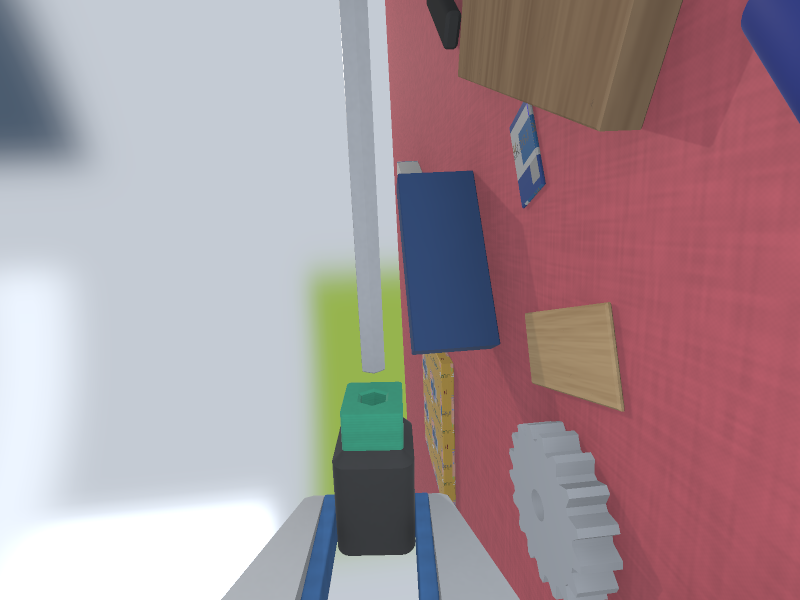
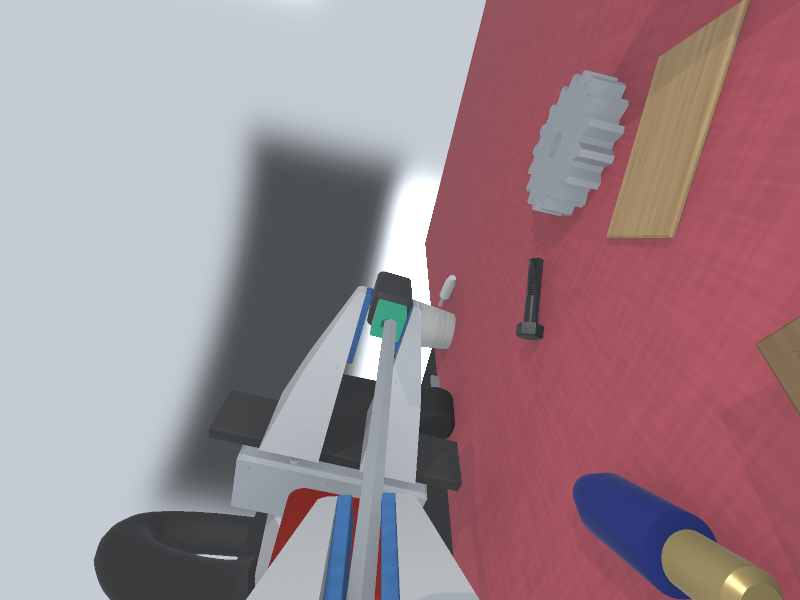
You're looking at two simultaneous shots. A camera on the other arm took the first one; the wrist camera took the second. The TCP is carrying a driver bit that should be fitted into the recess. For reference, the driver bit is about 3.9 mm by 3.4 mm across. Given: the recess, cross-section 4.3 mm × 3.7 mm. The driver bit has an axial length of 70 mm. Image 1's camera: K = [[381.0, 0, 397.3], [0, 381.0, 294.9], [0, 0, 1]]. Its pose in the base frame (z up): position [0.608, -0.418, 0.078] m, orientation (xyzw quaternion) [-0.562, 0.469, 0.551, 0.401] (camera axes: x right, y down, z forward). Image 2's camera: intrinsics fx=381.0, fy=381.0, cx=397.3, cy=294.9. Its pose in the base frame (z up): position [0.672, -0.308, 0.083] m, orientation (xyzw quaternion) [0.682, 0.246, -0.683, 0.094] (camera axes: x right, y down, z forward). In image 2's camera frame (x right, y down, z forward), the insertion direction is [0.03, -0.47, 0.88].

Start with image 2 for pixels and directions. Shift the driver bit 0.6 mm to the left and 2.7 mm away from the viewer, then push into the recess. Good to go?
No. Roll the driver bit 7° clockwise, as seen from its rear end. Then make that move, and slide it straight in.

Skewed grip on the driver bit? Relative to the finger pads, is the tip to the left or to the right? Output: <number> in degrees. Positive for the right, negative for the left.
5
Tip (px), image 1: [373, 368]
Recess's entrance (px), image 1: [373, 396]
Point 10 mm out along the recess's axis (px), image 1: [370, 332]
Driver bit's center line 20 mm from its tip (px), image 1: [366, 236]
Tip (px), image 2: [390, 324]
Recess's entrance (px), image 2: [388, 325]
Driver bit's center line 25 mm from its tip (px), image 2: [383, 384]
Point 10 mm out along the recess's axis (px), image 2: [386, 346]
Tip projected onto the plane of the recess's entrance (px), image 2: [390, 318]
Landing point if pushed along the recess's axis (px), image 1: [374, 388]
